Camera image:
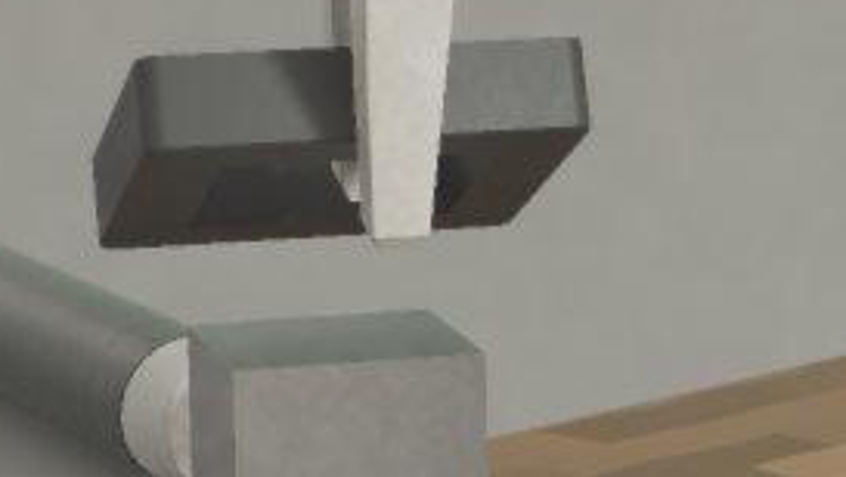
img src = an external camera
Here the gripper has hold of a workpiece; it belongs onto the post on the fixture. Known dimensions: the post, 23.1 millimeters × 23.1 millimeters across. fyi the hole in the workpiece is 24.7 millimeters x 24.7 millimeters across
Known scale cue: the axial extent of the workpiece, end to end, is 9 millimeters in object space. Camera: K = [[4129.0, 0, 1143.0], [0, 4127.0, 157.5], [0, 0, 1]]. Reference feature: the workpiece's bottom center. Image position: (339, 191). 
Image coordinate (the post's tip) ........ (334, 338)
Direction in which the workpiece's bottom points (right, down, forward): [0.13, 0.97, -0.20]
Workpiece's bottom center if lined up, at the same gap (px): (330, 186)
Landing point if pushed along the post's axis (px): (342, 345)

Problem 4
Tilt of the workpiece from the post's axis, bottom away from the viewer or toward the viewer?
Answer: Toward

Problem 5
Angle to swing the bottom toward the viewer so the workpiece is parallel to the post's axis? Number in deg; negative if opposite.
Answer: -22

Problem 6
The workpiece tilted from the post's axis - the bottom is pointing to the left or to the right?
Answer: Right

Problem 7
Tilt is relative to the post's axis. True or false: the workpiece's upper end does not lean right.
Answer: true

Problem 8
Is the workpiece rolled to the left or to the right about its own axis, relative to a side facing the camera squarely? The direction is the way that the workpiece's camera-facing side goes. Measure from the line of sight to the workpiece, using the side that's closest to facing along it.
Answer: Right

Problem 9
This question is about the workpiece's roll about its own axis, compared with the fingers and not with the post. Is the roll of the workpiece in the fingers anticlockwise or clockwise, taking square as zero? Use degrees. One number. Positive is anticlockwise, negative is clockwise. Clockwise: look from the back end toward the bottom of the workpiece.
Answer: 0

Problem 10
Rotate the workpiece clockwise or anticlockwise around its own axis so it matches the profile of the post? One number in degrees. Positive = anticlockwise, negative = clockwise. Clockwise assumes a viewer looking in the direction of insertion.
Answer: 2

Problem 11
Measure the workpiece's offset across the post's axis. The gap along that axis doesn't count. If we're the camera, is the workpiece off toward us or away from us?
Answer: toward us

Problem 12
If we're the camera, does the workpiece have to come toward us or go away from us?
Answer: away from us

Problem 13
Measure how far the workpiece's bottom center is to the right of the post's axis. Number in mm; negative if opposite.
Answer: 0.8

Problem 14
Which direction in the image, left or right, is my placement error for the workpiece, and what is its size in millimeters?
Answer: Right, 0.8 mm
